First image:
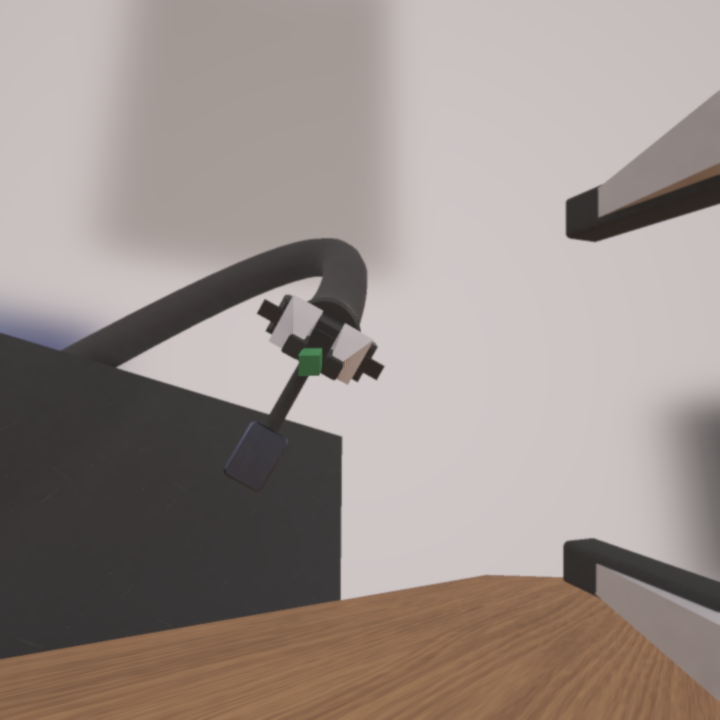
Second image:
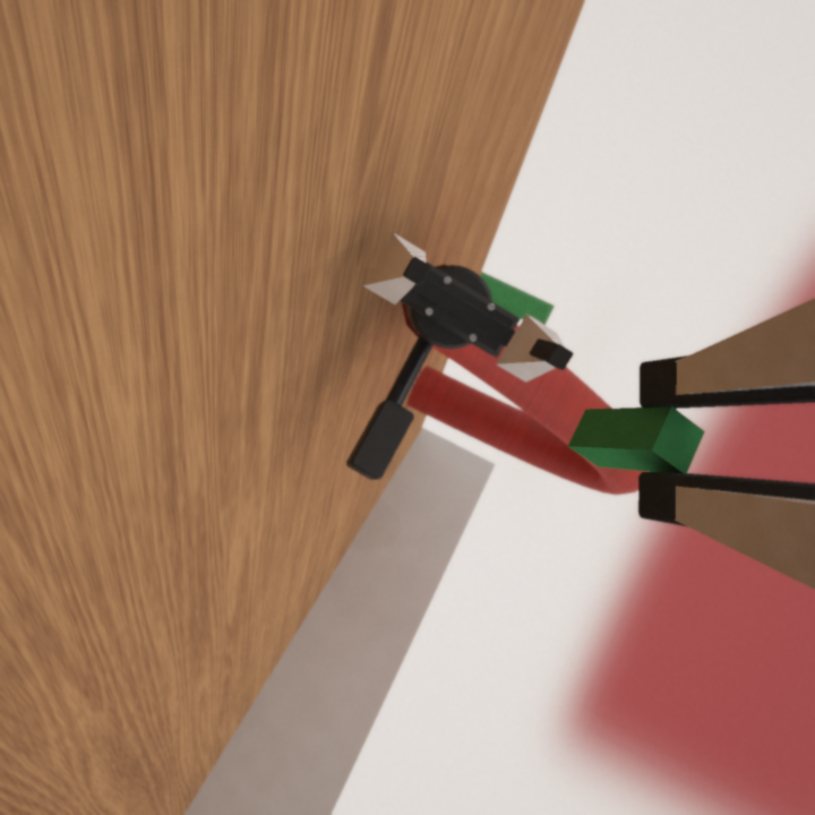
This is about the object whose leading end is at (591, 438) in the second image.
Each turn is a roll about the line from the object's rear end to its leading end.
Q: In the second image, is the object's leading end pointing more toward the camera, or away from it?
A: away

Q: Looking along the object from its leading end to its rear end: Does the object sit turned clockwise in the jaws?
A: no

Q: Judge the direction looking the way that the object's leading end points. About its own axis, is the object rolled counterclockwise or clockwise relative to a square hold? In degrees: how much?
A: clockwise, 28.8 deg

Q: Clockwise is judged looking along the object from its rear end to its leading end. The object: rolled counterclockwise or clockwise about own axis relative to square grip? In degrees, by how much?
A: clockwise, 28.8 deg

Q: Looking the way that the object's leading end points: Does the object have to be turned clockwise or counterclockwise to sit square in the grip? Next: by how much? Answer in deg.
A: counterclockwise, 28.8 deg
